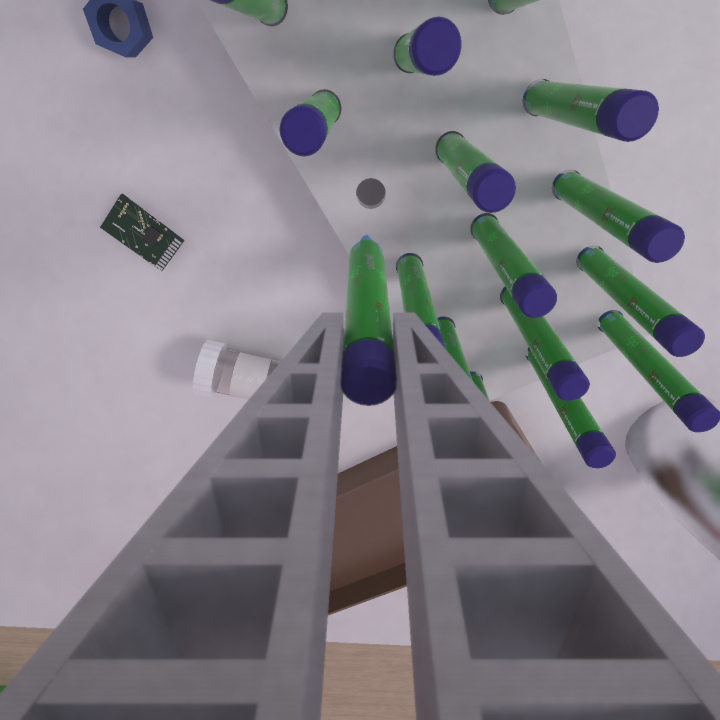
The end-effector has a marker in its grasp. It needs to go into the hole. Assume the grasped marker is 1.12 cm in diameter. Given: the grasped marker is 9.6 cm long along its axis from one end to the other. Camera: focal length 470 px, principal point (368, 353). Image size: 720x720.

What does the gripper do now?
Move the marker 2 mm right and 8 mm up in the image. Then slide it straight in.
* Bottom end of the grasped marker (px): (366, 234)
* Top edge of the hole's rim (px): (370, 178)
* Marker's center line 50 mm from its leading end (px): (367, 289)
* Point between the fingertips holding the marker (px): (368, 342)
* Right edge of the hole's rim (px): (385, 193)
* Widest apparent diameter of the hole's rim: 31 px
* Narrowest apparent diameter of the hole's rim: 30 px
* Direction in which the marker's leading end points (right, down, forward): [-0.01, -0.52, 0.85]
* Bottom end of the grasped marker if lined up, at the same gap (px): (371, 212)
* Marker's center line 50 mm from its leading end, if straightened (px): (366, 289)
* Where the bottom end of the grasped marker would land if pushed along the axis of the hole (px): (366, 213)
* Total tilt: 0 deg
